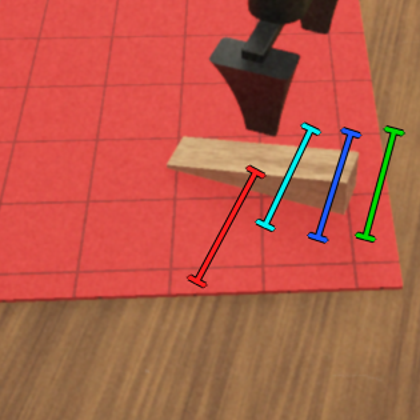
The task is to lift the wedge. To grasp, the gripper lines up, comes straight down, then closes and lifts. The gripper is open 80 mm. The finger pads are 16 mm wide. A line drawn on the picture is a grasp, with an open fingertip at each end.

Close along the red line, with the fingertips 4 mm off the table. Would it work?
No.
